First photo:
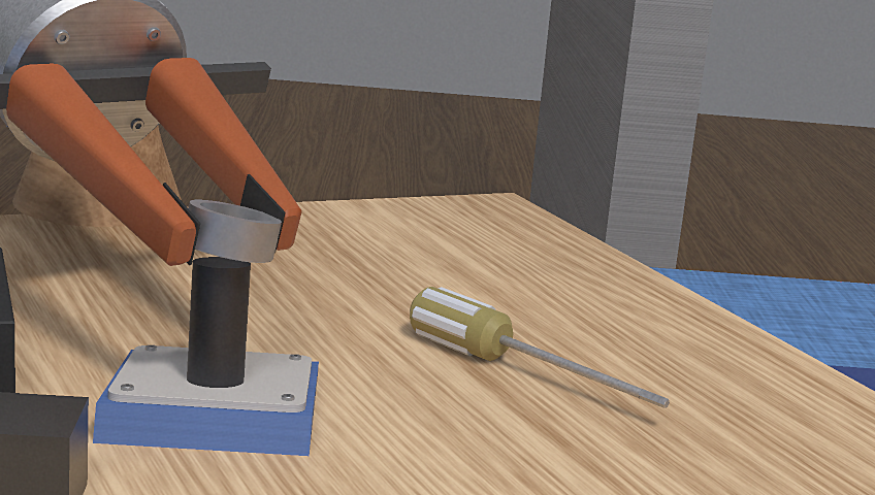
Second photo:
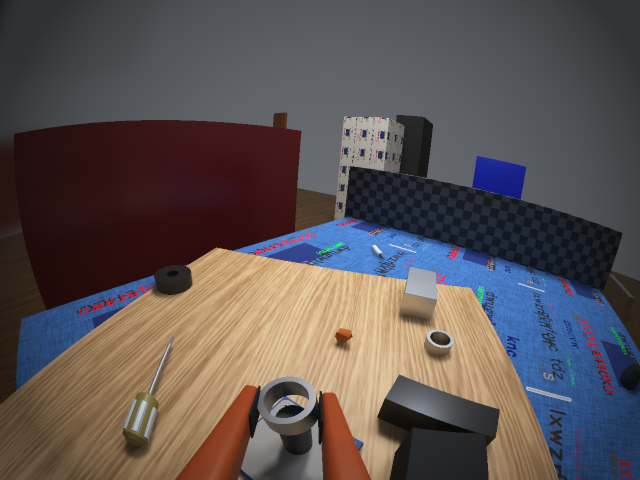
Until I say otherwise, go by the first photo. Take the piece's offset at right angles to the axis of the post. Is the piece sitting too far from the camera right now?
No
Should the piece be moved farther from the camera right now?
Yes
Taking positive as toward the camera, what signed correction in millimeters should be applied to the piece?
-2.1 mm
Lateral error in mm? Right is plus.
1.4 mm
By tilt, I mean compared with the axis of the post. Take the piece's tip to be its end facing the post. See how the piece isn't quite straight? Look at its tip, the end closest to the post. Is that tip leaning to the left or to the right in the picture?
Left
